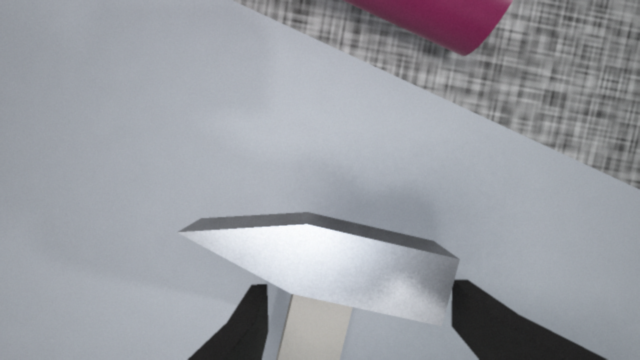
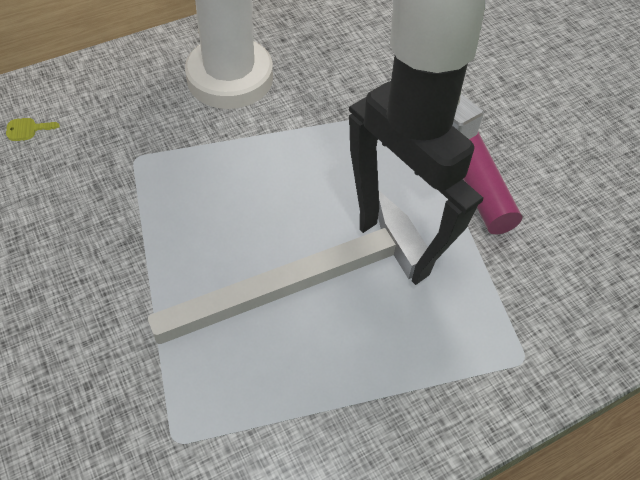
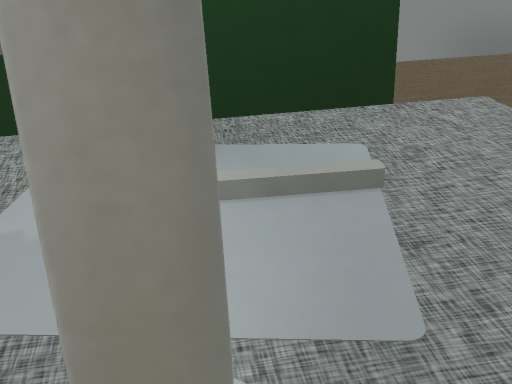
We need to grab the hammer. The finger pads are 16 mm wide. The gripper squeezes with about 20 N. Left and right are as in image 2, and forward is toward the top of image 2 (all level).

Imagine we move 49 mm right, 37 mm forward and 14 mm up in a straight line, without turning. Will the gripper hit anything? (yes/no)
yes
